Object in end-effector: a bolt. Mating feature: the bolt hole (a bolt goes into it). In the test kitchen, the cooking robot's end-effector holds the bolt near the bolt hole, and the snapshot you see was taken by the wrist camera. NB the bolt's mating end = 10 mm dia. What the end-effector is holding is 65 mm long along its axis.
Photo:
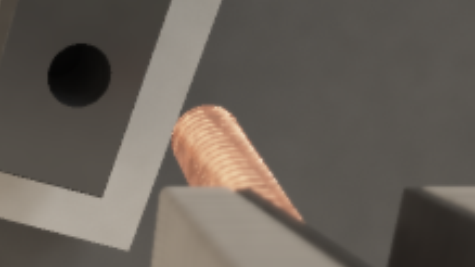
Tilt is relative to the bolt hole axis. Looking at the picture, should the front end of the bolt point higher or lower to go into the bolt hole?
lower
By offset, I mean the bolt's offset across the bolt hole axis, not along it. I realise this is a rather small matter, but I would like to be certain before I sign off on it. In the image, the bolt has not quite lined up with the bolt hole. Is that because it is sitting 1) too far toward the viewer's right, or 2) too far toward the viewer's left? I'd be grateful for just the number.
1
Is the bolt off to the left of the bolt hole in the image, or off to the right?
It's off to the right.
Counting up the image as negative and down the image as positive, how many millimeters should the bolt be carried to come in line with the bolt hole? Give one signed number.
-5 mm
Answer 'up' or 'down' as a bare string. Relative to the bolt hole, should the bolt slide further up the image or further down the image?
up
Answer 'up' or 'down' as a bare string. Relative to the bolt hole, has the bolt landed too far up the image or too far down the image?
down
